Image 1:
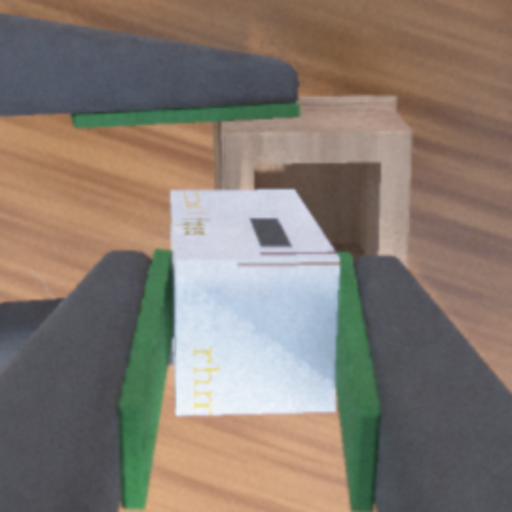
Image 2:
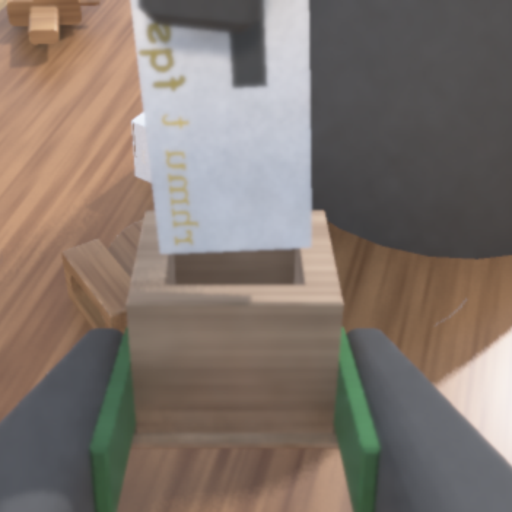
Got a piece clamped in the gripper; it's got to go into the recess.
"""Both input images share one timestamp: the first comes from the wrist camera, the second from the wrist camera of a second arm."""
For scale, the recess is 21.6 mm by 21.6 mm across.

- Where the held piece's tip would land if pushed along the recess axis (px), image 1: x=230, y=228
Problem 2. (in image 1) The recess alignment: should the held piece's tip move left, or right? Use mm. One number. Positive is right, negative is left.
15
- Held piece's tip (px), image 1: x=232, y=250
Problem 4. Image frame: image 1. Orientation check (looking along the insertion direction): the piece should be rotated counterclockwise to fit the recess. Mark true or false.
True
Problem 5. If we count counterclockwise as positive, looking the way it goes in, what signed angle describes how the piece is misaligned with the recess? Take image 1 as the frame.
-2°
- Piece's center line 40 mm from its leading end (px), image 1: x=254, y=327
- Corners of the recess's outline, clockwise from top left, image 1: x=254, y=164, x=381, y=162, x=377, y=282, x=255, y=284
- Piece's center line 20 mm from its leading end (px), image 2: x=228, y=74
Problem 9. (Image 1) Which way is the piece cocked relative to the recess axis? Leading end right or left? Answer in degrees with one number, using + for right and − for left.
-3
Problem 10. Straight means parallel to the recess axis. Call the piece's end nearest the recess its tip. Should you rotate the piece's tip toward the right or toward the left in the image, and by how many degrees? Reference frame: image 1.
Toward the right, 3°
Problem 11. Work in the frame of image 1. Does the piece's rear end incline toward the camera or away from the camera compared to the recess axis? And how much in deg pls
Toward, 3°
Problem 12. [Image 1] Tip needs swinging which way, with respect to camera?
Toward the camera.
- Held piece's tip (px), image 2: x=237, y=220
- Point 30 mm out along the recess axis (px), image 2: x=234, y=64
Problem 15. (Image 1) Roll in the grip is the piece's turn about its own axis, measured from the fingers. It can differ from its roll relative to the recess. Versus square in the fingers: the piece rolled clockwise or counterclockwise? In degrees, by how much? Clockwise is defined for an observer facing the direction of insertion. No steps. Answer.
0°
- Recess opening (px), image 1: x=317, y=224
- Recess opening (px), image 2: x=234, y=251
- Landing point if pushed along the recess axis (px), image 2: x=237, y=299
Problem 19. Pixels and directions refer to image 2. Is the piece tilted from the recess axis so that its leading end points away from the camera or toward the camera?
Toward
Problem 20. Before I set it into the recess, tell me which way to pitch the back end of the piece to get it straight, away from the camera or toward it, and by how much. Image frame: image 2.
Toward the camera by 3°
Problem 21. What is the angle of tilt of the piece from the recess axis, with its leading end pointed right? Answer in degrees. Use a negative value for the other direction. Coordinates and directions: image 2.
3
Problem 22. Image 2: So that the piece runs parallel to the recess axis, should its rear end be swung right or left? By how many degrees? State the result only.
Right, 3°
